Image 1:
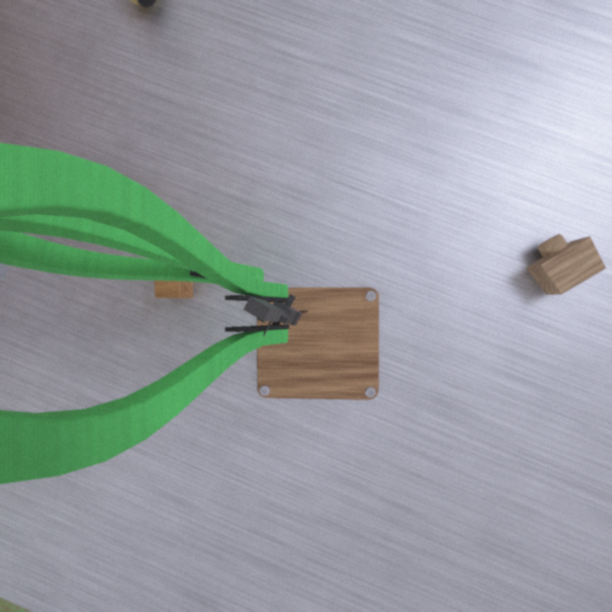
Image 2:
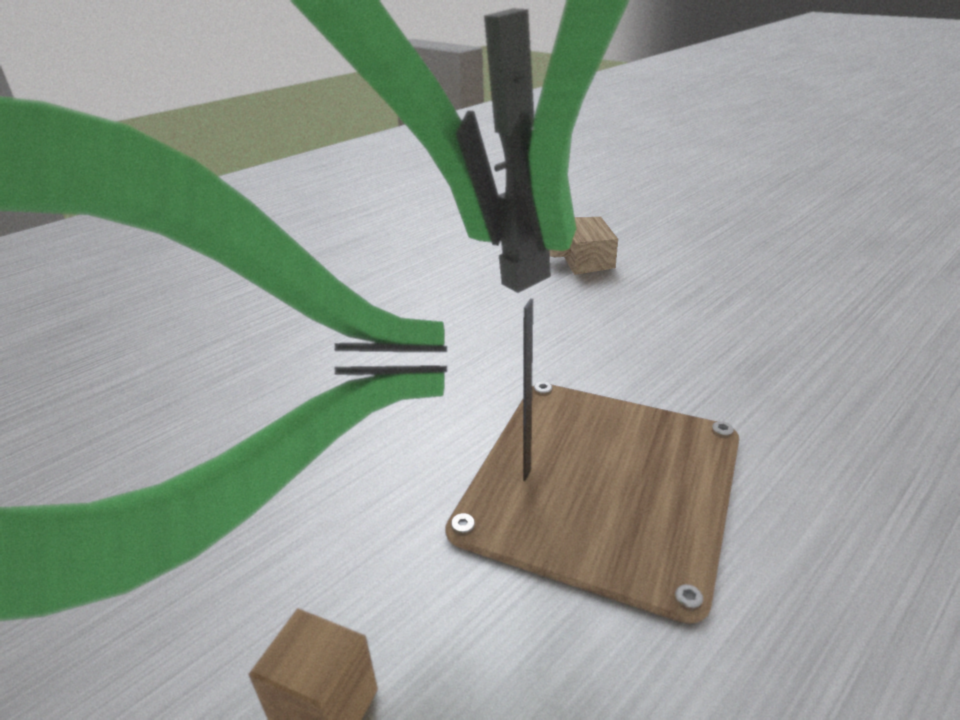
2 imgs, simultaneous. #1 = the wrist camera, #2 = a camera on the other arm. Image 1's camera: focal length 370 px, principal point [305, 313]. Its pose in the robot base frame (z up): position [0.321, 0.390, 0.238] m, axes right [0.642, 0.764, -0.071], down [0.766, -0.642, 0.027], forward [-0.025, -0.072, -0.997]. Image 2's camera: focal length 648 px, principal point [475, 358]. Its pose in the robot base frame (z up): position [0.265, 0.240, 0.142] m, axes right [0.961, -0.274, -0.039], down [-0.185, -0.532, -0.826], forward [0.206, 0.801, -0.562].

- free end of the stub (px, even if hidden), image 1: [295, 313]
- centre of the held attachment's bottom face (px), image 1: [289, 314]
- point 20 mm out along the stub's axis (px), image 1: [290, 314]
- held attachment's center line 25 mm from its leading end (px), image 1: [278, 312]
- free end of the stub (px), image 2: [528, 303]
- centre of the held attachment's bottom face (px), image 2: [526, 281]
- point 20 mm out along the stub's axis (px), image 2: [529, 227]
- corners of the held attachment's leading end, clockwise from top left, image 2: [500, 285], [534, 268], [551, 277], [517, 294]
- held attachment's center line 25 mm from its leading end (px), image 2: [518, 181]
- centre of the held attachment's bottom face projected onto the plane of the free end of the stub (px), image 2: [526, 306]
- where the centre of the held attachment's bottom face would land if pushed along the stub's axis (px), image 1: [290, 313]
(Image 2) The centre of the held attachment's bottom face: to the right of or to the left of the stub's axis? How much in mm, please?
left, 0.6 mm
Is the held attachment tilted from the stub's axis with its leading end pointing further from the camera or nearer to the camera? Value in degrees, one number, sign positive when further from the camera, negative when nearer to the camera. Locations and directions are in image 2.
2
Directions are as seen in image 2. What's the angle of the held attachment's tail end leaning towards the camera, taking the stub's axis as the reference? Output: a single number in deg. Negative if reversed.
2
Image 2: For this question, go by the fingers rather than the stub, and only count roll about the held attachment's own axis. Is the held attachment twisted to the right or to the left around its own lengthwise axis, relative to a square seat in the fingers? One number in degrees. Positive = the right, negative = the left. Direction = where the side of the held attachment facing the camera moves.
-29
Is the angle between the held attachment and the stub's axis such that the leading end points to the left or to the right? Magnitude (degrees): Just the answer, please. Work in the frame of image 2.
right, 4 degrees
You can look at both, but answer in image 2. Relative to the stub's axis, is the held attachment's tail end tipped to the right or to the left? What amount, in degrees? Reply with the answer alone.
left, 4 degrees
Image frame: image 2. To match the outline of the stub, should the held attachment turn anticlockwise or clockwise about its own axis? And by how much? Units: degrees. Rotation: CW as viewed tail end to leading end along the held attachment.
anticlockwise, 29 degrees
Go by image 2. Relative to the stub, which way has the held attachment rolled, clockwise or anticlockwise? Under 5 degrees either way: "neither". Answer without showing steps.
clockwise
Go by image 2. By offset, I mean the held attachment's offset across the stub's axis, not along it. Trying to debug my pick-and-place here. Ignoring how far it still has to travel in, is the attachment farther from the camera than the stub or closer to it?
Closer
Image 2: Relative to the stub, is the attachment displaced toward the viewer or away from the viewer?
Toward the viewer
